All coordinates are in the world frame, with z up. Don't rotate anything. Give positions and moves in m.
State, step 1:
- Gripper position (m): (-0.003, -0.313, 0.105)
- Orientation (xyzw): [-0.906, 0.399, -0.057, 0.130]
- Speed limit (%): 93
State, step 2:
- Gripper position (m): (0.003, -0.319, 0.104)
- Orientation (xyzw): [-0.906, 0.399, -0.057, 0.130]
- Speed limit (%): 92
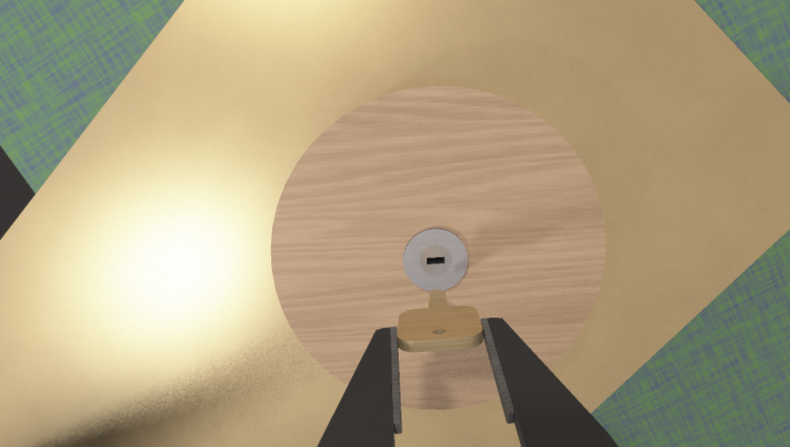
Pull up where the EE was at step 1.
(-0.003, -0.313, 0.105)

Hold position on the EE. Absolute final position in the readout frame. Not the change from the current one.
(0.003, -0.319, 0.104)
